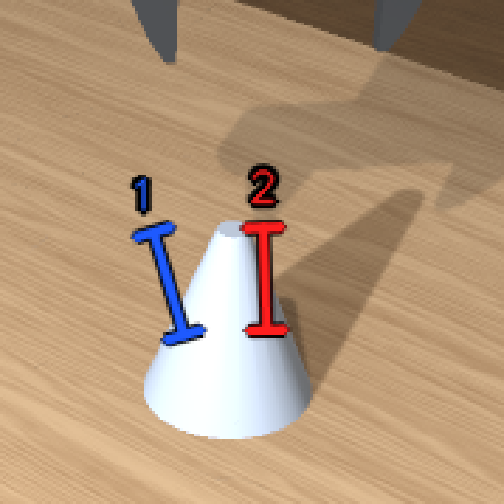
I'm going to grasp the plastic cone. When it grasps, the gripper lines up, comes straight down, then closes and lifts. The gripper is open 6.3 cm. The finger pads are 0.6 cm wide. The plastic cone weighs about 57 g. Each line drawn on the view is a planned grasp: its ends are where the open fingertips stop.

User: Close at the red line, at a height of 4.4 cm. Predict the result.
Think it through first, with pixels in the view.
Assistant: Open fingertips: [266, 330] and [263, 227]
Way in: clear.
The fingers overlap it by 1.0 cm from their tips.
They meet a corner or a slope.
That's too steep for friction to hold.
Answer: It slips out as the fingers close.
